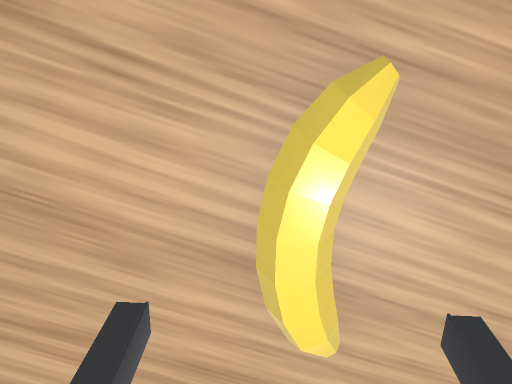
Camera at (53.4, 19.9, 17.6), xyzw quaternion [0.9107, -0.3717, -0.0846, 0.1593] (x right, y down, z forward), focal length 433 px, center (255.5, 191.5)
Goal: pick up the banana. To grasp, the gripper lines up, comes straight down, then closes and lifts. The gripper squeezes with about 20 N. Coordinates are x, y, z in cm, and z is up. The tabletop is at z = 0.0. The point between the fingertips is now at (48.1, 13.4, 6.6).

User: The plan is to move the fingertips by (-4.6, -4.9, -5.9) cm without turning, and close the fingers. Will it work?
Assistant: No.
